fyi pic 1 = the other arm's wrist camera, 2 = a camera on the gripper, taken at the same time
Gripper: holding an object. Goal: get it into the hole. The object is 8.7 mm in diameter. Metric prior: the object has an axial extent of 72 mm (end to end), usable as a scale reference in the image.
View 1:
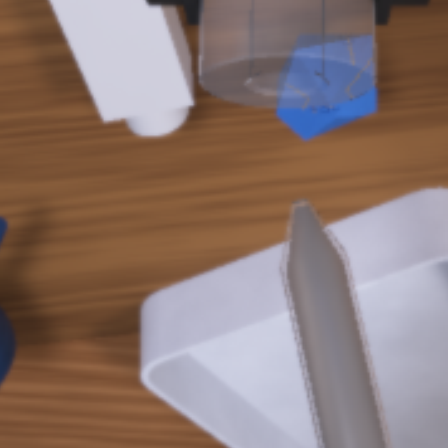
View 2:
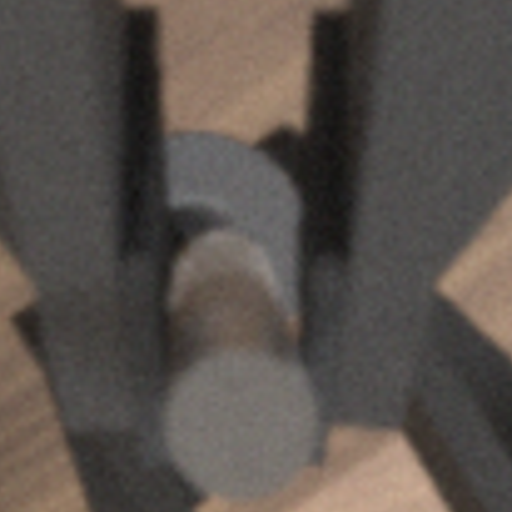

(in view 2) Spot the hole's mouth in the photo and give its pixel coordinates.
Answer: x=198, y=252
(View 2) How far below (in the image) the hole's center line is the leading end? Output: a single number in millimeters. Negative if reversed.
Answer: +1.7
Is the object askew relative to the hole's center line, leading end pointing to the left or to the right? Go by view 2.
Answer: Right
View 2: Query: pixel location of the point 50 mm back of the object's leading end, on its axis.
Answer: x=232, y=362
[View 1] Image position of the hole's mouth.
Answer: x=287, y=84
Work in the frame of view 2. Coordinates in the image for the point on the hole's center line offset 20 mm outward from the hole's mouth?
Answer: x=238, y=251
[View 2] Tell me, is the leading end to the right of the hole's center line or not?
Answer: No
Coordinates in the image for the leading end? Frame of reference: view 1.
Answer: x=300, y=201
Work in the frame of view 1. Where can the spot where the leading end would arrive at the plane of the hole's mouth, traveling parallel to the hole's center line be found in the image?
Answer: x=299, y=82
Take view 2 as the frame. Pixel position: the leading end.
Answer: x=221, y=271
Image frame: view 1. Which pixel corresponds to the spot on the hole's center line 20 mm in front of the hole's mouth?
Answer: x=287, y=234
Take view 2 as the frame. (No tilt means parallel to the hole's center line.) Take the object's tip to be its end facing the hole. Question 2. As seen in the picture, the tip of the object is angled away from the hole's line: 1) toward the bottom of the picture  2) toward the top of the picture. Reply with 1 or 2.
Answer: 2
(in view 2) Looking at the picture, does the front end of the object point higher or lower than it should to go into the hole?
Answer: higher
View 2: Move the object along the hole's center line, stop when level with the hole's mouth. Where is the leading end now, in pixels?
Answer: x=190, y=270
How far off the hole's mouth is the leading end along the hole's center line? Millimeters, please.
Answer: 15.9 mm
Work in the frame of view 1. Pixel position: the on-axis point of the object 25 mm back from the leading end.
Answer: x=343, y=396
